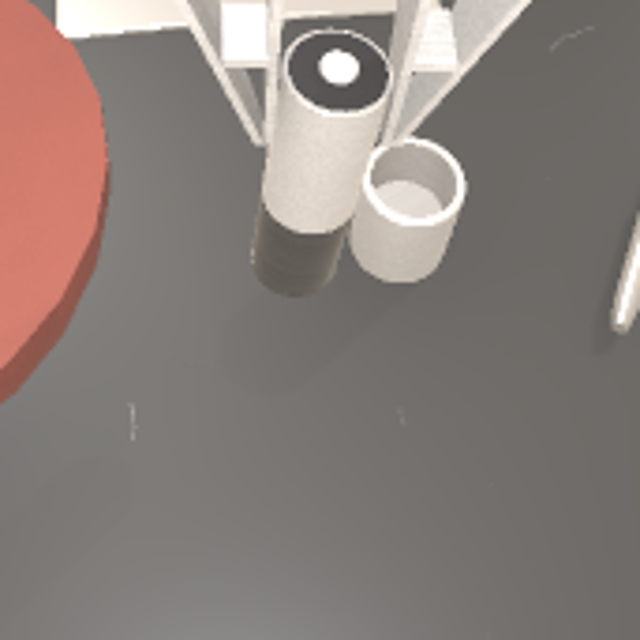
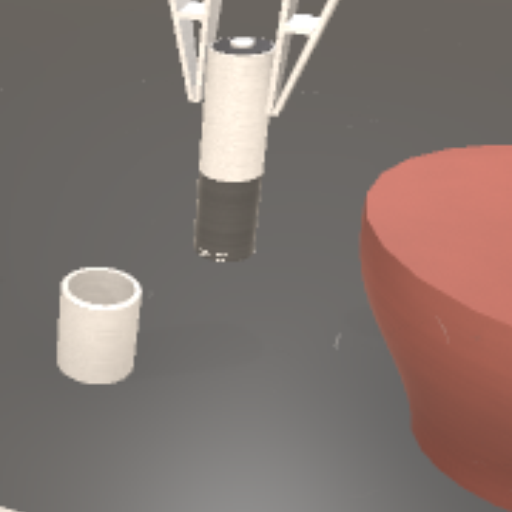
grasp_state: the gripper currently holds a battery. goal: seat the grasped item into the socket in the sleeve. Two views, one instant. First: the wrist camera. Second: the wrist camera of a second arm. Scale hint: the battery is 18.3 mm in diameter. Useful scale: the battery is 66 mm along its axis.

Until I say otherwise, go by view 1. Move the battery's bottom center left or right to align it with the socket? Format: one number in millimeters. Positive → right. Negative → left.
23.0
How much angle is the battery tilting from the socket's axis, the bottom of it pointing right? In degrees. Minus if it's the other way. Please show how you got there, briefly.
Bottom at [293, 259]
50 mm back along its center line: [325, 123]
If it were straight, that would be at [308, 122]
The difference has a component of 17.6 px right
At about 5.78 px/mm, that's 17.6 / 5.78 = 3.0 mm
Its upper end leans asin(3.0 / 50) = 3° that way, so its bottom points left
Answer: -3
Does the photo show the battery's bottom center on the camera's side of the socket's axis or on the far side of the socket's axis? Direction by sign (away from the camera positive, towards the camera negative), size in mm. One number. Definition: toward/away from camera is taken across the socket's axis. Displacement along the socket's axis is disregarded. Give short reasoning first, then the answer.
View 1: bottom at [293, 259], socket at [414, 180]
View 2: bottom at [223, 249], socket at [101, 287]
Let g be the gap along the axis, d the offset away from view 1's camera, and s the offset to the right in view 1
s ≈ -23.0 mm
In view 1 it looks -23.4 mm out along the axis: 0.56 g + 0.83 d + 0.07 s = -23.4
In view 2 it looks 15.2 mm out along the axis: 0.85 g - 0.45 d + 0.28 s = 15.2
Solving: g = 8.5 mm, d = -32.0 mm
Answer: -32.0
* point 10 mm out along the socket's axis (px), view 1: [420, 156]
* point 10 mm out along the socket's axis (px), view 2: [103, 259]
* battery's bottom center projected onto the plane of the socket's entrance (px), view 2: [219, 272]
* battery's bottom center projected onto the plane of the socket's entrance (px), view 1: [291, 278]
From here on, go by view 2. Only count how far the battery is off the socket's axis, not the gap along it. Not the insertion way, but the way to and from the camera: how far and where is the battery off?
17.4 mm too far from the camera
